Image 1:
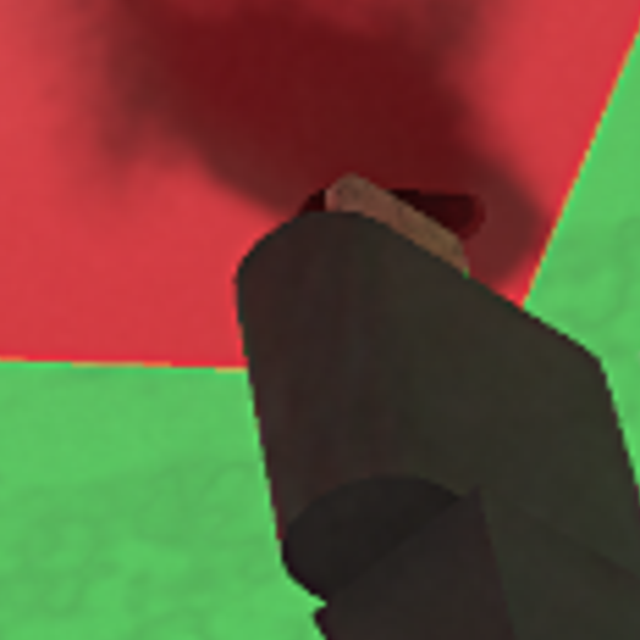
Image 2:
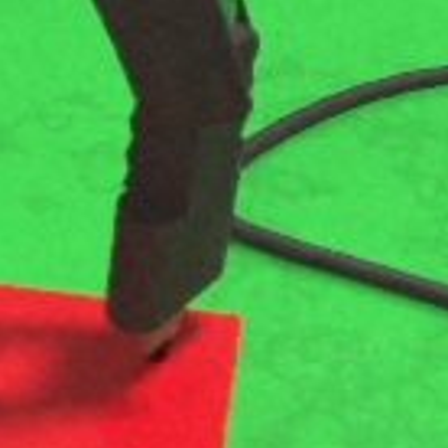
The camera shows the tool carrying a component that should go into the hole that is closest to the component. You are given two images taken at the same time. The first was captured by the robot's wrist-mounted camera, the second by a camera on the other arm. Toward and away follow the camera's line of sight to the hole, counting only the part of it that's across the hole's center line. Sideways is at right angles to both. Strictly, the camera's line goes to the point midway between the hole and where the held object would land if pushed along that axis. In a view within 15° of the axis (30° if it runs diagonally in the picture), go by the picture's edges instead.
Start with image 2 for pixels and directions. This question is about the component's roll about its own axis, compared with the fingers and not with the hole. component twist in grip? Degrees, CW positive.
+31.9°
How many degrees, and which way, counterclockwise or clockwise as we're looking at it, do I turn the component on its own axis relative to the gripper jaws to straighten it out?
31.9 degrees counterclockwise
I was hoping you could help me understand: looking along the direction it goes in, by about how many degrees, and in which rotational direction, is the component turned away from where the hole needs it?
28.0° clockwise
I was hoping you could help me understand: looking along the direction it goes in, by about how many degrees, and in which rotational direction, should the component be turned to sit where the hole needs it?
28.0° counterclockwise
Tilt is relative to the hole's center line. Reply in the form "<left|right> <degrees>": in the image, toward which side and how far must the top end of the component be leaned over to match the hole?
left 2.4
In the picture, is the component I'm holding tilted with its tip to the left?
Yes
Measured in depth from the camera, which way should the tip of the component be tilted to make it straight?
Toward the camera
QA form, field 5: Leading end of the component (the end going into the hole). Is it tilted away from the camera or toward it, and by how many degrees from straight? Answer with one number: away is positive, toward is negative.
4.6°
